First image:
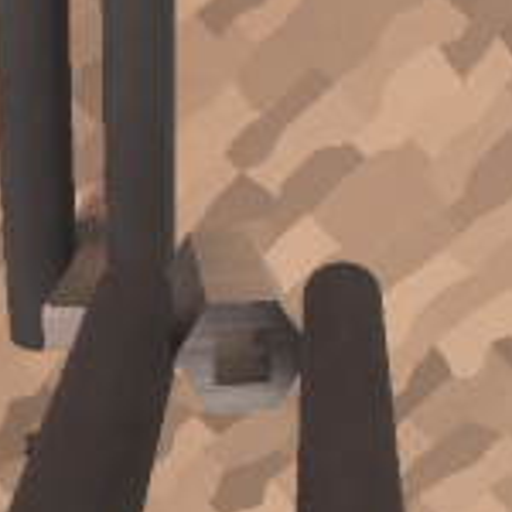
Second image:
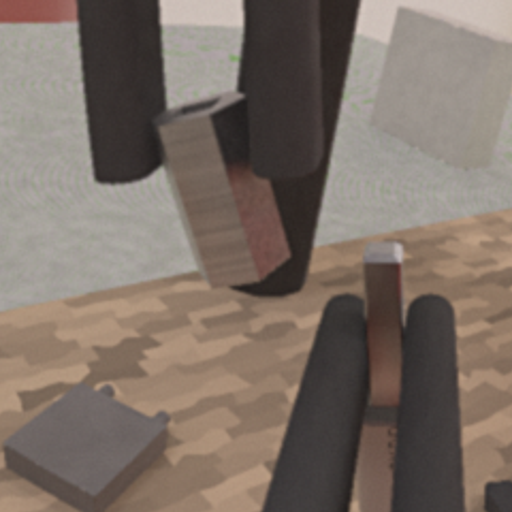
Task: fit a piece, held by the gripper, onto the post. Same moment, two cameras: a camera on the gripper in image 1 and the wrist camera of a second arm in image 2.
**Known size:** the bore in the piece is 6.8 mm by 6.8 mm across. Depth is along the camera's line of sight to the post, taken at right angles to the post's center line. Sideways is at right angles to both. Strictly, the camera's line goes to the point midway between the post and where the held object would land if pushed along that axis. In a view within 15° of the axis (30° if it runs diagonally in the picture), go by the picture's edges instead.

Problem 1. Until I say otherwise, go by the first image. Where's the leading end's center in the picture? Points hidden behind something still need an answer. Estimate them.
[218, 278]
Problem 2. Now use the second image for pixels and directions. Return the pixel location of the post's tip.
[382, 247]
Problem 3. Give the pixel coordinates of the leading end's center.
[244, 265]
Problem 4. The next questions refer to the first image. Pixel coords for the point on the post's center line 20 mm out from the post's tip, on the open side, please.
[32, 392]
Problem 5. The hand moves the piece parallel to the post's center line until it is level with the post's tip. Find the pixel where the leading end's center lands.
[219, 274]
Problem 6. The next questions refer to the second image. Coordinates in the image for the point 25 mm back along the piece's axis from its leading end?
[197, 114]
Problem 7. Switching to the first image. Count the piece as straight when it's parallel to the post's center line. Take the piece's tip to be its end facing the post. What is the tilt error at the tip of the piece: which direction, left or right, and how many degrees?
Left, 9.9°
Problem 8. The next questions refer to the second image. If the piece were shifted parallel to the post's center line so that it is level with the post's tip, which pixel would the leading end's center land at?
[245, 273]
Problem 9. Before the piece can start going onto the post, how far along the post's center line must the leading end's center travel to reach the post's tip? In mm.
1.5 mm
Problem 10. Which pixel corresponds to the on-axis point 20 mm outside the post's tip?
[378, 131]
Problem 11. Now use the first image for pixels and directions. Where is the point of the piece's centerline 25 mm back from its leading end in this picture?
[242, 353]
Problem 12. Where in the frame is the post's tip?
[64, 331]
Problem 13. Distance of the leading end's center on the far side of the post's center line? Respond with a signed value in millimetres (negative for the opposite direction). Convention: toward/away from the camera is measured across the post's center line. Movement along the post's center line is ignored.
-16.0
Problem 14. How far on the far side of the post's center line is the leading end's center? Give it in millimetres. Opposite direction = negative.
-16.0
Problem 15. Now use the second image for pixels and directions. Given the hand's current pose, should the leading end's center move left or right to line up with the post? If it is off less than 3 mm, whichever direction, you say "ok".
right
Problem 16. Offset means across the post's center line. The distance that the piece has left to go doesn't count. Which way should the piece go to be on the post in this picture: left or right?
right
